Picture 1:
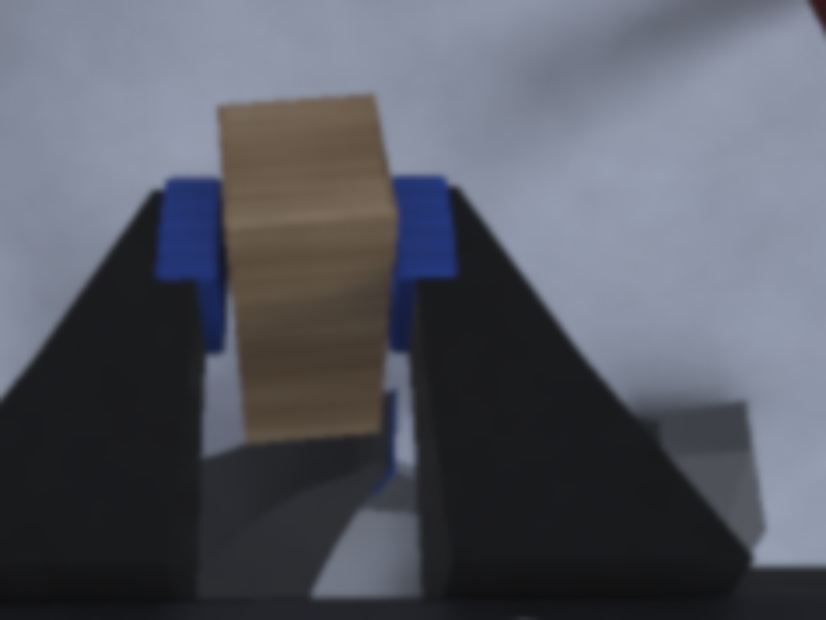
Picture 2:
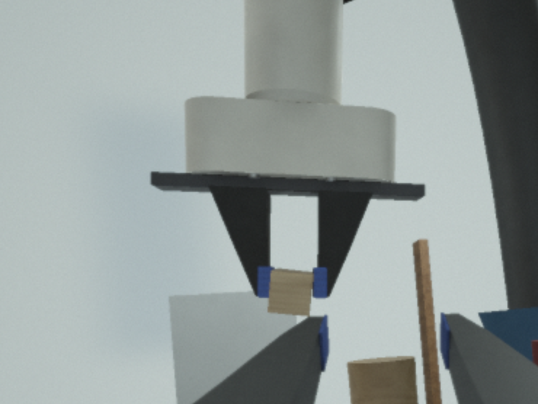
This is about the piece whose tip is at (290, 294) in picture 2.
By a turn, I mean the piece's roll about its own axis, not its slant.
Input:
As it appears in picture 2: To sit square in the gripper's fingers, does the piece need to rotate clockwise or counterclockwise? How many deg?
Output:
counterclockwise, 5°
